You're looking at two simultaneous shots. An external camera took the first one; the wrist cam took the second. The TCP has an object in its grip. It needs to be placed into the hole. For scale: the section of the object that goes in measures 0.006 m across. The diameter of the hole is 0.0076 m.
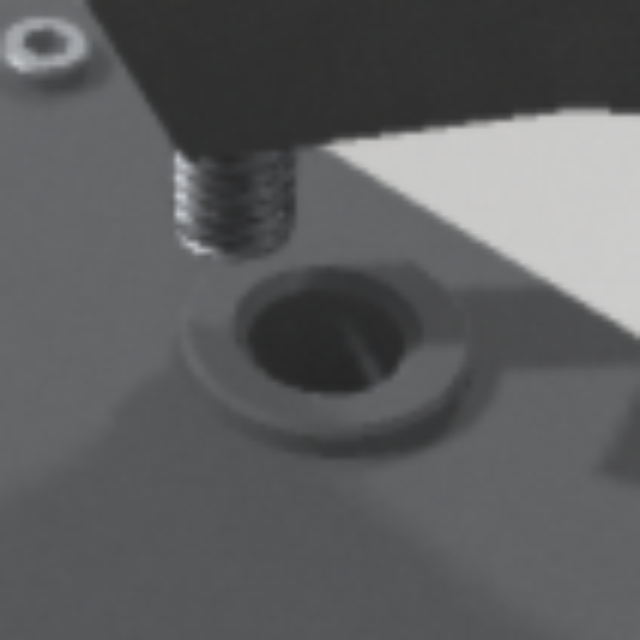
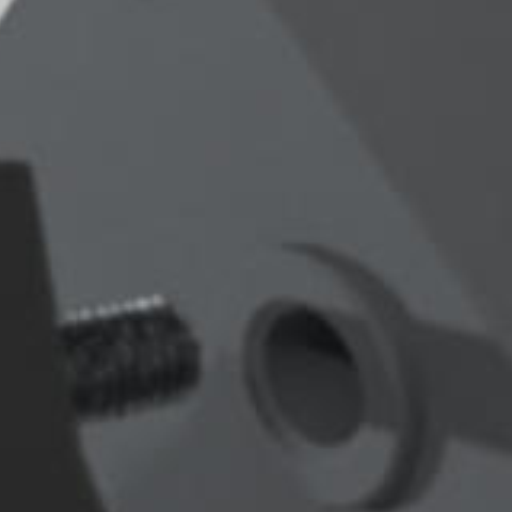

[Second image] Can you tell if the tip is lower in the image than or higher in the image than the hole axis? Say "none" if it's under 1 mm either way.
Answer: higher
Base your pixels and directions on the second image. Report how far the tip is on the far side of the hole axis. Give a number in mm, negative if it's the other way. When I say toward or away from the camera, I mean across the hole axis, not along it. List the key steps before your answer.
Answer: The second image: tip at (170, 351), hole at (302, 382)
The first image: tip at (232, 228), hole at (328, 329)
Let g be the gap along the axis, d the offset away from the second image's camera, and s the offset downward in the second image
s ≈ -3.9 mm
In the second image it looks 5.8 mm out along the axis: 0.78 g + 0.63 d + 0.01 s = 5.8
In the first image it looks 4.3 mm out along the axis: 0.74 g - 0.4 d - 0.53 s = 4.3
Solving: g = 4.8 mm, d = 3.3 mm
Answer: 3.3
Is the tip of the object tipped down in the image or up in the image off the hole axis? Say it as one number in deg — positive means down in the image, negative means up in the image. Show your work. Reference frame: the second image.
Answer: Tip at (170, 351)
10 mm back along its center line: (17, 381)
If it were straight, that would be at (20, 404)
The difference has a component of 22.3 px up in the image
At about 19.85 px/mm, that's 22.3 / 19.85 = 1.1 mm
Its tail end leans asin(1.1 / 10) = 6° that way, so its tip points down in the image
Answer: 6
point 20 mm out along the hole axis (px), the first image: (364, 3)
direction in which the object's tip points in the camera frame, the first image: [-0.07, 0.80, 0.60]
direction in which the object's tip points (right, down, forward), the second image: [0.86, -0.10, 0.50]
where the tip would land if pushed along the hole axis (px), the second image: (237, 327)
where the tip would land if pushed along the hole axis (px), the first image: (225, 303)
